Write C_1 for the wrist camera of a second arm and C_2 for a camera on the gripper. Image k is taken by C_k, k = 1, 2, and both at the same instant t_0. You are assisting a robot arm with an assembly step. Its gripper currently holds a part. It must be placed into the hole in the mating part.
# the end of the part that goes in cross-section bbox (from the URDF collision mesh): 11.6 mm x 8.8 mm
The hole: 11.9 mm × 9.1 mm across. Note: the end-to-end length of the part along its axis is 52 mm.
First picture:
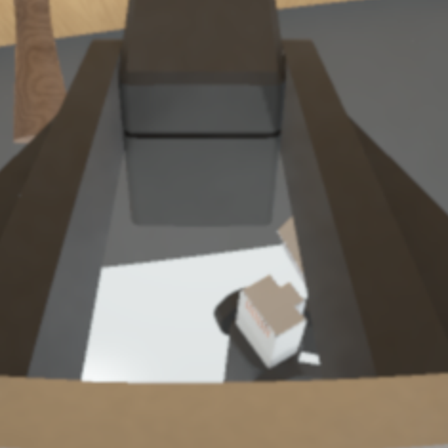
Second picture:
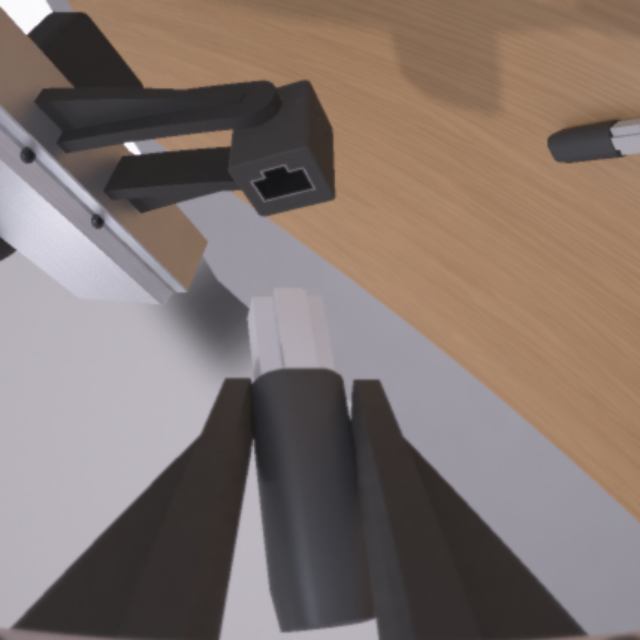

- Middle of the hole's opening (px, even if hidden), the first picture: (202, 175)
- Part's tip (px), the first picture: (273, 304)
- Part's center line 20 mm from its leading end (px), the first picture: (264, 348)
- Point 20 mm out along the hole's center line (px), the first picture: (202, 263)
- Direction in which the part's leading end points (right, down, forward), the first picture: [0.02, -0.66, -0.75]
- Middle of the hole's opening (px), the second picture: (283, 184)
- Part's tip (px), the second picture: (284, 305)
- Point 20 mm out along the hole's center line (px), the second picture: (281, 255)
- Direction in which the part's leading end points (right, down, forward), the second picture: [-0.12, -0.92, 0.37]
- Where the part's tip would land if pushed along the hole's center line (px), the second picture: (288, 138)
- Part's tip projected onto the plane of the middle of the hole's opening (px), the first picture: (292, 142)
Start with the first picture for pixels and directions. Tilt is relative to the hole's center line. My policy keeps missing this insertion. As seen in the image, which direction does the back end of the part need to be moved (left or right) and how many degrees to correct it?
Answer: Right, 2 degrees
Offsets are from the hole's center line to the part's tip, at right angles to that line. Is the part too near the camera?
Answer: No
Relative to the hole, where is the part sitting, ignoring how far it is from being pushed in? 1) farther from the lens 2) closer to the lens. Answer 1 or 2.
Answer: 1
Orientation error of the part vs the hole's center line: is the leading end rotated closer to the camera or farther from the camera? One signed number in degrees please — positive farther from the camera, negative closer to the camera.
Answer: -8
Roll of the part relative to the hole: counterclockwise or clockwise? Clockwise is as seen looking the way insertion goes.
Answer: Clockwise
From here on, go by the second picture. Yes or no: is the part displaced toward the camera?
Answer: Yes
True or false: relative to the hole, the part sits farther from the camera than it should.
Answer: False
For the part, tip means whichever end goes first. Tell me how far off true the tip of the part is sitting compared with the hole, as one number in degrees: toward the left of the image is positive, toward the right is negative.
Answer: 8°
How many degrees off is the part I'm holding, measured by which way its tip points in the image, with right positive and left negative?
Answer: -8°
